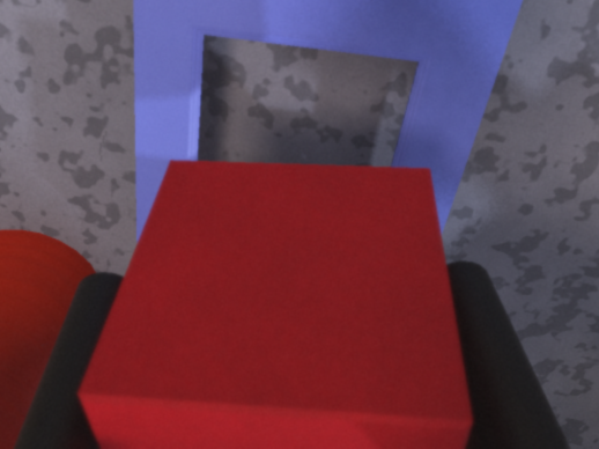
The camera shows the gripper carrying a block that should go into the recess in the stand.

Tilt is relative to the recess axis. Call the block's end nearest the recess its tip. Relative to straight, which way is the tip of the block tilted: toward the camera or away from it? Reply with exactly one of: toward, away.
toward
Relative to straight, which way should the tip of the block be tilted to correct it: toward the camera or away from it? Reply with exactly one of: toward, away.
away
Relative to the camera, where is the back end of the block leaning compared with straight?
Away from the camera
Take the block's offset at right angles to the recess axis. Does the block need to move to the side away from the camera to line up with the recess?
No
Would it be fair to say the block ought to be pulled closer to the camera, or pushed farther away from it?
pulled
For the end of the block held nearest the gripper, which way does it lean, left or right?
left
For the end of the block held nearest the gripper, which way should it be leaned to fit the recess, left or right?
right
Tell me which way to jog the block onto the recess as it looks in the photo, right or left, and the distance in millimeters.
Left, 0.7 millimeters
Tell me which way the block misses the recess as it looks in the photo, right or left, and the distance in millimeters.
Right, 0.7 millimeters
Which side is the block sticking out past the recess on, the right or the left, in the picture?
right
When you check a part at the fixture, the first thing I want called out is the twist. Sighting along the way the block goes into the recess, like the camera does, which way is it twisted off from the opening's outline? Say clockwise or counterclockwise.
counterclockwise
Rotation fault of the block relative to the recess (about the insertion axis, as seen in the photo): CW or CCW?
CCW
